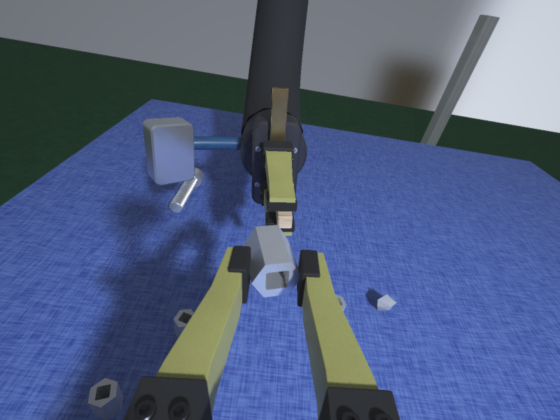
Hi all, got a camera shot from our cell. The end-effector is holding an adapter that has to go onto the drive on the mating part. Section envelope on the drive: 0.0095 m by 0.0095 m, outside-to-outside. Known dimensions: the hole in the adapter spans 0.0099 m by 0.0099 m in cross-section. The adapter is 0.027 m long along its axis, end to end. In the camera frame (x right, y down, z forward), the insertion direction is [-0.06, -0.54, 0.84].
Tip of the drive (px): [284, 223]
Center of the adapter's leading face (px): [266, 240]
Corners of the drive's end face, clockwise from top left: [279, 217], [291, 218], [290, 228], [278, 228]
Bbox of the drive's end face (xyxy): [278, 217, 291, 228]
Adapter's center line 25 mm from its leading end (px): [276, 277]
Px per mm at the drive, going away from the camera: 1.3
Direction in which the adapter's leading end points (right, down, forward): [-0.21, -0.53, 0.82]
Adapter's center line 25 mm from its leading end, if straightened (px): [267, 277]
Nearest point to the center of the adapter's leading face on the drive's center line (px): [290, 266]
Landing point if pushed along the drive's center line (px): [264, 200]
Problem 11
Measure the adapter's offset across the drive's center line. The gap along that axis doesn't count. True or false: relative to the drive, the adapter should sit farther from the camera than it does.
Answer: True
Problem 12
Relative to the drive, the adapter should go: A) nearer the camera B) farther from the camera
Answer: B
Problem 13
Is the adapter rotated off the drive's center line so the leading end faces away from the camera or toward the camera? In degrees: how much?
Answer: Toward, 1.0 degrees
